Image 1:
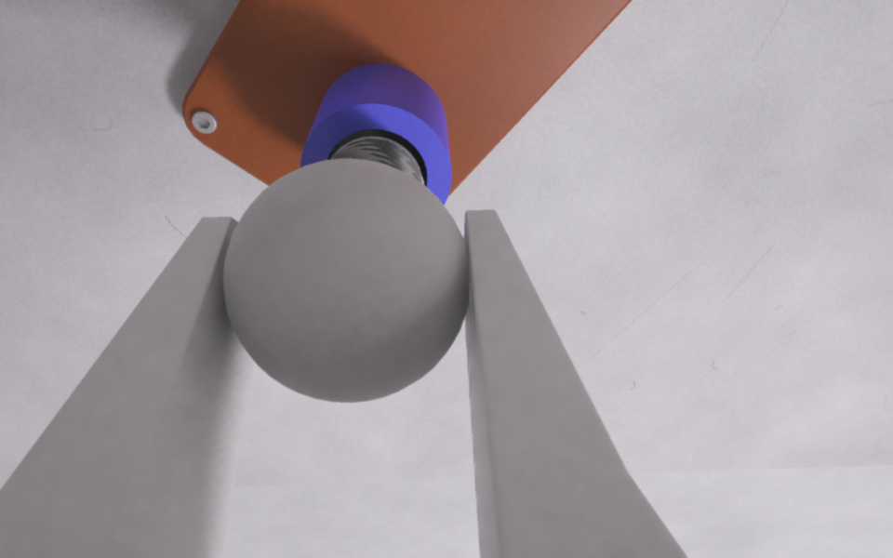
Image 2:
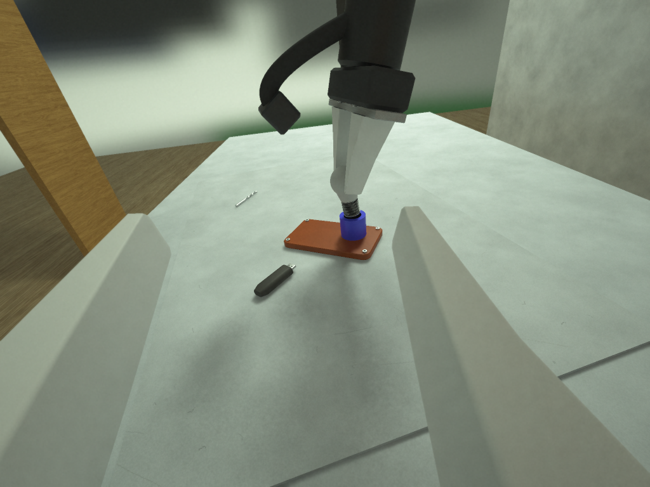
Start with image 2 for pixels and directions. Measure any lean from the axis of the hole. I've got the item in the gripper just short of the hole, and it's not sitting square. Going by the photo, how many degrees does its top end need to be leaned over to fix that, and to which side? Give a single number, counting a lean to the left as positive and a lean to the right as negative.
-8°
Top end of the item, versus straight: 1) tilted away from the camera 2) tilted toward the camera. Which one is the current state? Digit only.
2
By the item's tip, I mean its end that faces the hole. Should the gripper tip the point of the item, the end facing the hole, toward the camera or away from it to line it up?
Toward the camera
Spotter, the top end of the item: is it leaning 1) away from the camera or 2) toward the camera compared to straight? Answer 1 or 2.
2
